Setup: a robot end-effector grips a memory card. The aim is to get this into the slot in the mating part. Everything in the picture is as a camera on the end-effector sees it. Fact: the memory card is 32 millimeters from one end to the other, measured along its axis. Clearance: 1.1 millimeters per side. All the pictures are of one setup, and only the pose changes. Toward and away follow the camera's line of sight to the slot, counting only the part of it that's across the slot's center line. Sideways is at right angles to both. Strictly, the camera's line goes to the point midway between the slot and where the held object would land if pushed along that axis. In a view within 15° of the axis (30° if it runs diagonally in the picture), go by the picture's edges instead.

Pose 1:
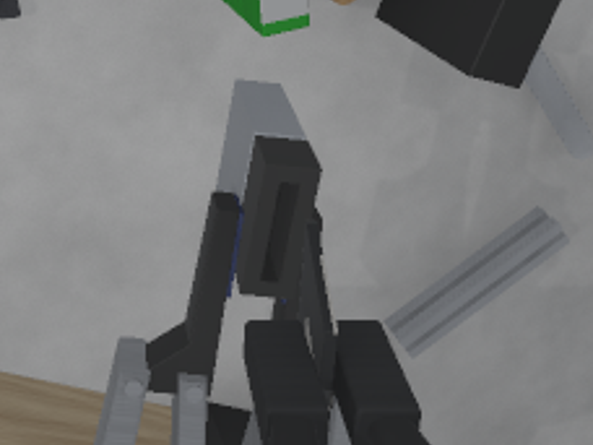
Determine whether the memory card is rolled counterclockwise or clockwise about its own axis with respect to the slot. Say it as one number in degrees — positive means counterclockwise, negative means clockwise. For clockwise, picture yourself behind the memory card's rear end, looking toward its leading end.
7

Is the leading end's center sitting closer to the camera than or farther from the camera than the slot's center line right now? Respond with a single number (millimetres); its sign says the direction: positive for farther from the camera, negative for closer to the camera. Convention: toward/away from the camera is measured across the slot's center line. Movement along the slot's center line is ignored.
-5.2

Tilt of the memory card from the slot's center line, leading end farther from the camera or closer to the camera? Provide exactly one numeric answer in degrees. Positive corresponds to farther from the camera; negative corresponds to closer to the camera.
4

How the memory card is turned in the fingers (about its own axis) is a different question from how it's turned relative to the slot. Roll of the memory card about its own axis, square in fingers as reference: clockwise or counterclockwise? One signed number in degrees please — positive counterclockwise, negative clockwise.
0

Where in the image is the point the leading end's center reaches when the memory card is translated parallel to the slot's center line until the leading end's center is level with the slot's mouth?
(285, 212)

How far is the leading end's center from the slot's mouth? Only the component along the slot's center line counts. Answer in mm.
21.3 mm

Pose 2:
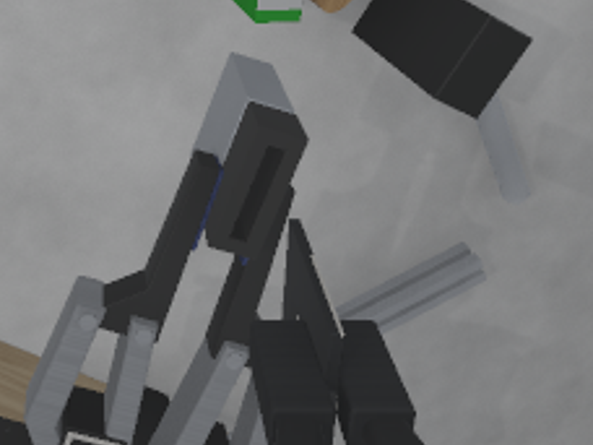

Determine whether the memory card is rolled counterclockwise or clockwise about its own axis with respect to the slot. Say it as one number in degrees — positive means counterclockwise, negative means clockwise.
18

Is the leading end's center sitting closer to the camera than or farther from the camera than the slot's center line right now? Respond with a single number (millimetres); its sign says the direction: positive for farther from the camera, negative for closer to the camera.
-2.4

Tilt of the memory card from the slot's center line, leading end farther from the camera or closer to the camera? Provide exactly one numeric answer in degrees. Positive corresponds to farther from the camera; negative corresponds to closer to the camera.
0

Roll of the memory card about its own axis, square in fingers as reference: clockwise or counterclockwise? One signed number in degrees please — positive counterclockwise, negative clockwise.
0

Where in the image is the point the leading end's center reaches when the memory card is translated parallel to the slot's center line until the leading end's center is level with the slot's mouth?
(261, 185)

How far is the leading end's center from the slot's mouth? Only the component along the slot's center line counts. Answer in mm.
32.2 mm

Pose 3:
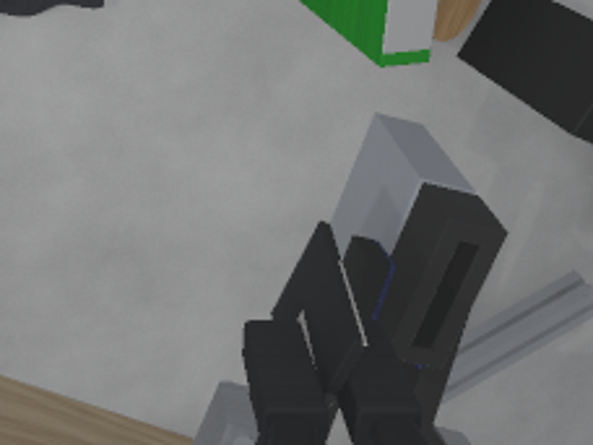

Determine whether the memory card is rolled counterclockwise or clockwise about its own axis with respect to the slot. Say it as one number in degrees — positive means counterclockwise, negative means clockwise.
-5

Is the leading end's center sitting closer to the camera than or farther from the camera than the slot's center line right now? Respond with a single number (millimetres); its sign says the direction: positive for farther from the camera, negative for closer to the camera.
-20.2

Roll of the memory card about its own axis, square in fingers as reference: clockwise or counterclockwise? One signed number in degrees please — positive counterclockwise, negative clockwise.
-19

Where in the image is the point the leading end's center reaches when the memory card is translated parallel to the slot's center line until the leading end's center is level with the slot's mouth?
(298, 266)

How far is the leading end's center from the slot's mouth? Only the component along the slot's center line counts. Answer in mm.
0.7 mm

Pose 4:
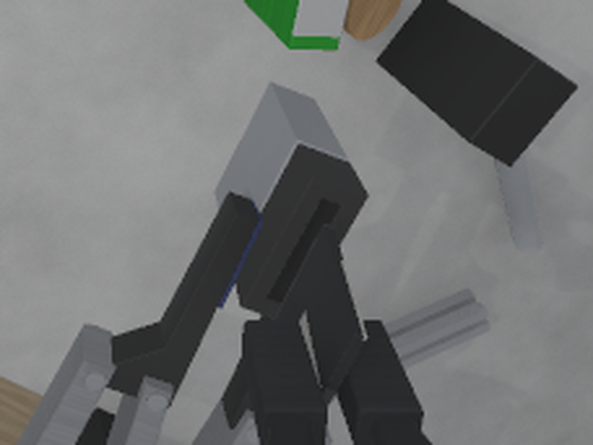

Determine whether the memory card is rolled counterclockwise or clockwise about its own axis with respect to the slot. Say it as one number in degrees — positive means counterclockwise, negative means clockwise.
2

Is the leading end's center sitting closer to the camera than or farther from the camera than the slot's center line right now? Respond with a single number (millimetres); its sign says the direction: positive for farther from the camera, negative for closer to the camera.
-1.4

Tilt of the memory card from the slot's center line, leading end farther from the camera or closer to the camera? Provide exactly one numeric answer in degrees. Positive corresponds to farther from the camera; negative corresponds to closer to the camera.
4

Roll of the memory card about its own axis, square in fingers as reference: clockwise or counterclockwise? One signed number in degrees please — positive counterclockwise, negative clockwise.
-20

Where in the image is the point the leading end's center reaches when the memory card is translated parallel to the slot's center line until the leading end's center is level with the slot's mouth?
(294, 250)

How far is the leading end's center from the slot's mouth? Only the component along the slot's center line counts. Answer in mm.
7.4 mm

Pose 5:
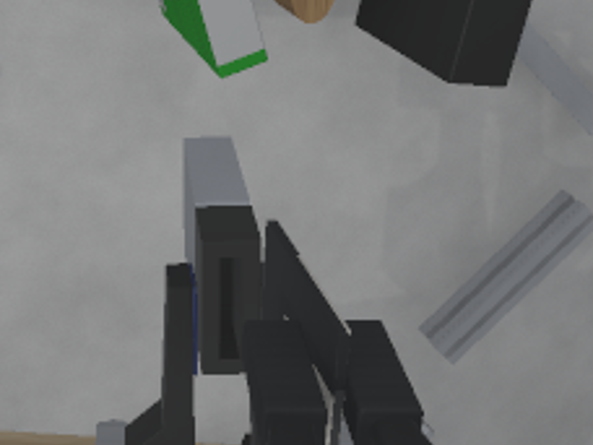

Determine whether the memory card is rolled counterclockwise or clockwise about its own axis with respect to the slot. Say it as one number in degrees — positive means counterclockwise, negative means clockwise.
-2

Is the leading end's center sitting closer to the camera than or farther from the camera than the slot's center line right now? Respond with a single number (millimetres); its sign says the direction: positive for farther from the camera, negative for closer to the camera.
-15.0

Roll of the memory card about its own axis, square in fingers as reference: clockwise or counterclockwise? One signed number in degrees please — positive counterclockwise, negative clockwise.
0

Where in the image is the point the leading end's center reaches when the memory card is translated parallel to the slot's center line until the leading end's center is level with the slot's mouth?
(259, 244)

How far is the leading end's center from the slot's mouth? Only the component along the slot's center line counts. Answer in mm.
9.2 mm

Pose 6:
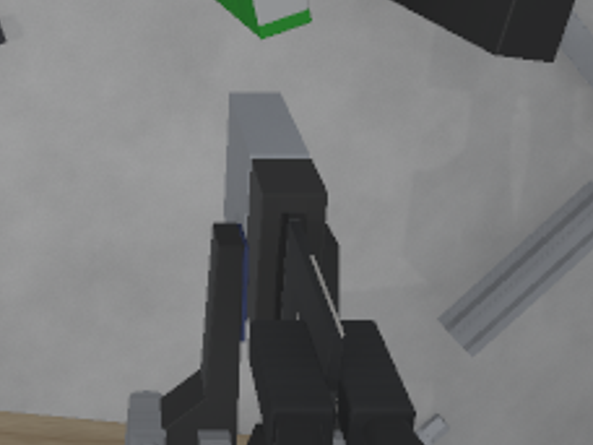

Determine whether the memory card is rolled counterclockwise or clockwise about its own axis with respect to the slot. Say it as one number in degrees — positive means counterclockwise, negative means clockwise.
0

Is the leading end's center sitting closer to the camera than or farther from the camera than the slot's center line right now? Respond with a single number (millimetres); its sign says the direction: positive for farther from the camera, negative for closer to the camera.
-0.2

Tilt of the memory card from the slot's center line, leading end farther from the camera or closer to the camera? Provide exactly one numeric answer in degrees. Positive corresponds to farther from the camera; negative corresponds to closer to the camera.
0

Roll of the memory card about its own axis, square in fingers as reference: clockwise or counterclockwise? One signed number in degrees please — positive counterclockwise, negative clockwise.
0

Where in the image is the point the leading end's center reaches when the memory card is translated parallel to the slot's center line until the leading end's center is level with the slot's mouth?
(289, 270)

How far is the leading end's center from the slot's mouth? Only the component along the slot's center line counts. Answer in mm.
0.2 mm

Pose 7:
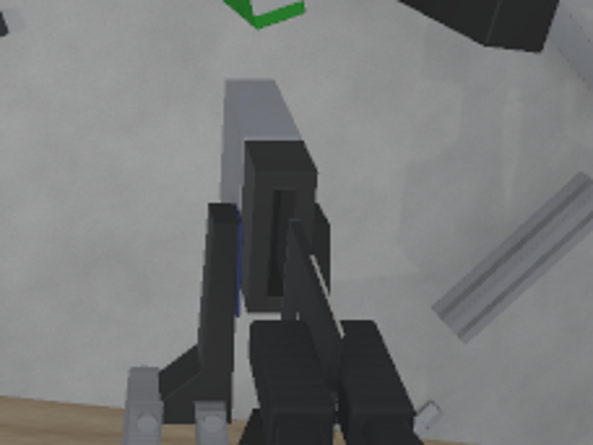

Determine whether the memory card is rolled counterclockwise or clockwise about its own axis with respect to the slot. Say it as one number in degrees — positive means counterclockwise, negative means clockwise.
0

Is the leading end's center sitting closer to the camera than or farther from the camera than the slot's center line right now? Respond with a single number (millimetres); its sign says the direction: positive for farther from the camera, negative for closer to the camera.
0.0

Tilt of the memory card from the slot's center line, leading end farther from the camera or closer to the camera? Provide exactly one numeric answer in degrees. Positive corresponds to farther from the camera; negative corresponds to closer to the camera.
0

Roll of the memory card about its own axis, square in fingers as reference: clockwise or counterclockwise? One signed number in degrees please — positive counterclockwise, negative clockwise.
0

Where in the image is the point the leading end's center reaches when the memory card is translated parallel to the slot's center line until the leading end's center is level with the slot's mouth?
(281, 246)

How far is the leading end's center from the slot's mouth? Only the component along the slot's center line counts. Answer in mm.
8.1 mm

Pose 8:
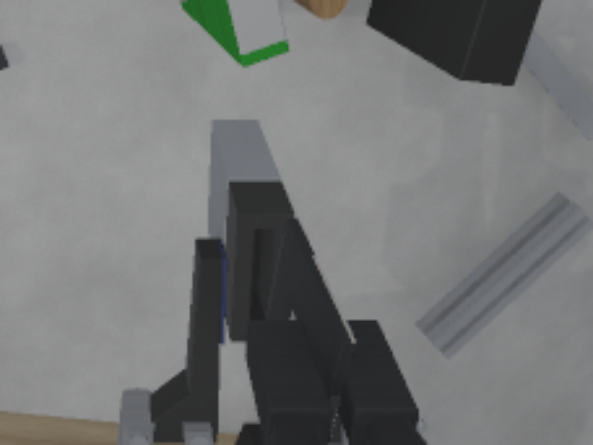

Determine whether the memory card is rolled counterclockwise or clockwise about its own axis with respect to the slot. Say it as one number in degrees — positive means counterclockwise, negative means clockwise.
-6

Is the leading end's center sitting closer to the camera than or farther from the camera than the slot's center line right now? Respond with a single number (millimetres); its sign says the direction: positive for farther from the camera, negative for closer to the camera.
-16.3

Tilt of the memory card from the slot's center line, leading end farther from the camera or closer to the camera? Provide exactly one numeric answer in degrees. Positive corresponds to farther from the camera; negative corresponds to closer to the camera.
-4

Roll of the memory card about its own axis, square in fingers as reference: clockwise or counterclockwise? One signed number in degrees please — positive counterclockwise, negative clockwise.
-6

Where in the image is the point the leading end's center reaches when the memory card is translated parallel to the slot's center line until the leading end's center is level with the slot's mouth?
(264, 215)

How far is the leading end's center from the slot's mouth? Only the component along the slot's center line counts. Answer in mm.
18.3 mm
